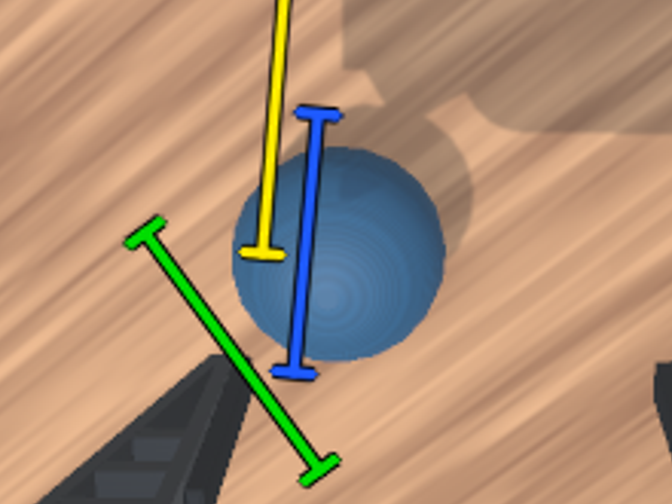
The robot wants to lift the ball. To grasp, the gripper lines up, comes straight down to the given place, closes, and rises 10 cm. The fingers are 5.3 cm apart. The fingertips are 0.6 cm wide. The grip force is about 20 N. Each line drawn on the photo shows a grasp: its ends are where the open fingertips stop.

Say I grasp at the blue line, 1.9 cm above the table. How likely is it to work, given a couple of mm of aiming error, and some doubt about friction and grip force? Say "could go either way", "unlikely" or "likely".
likely
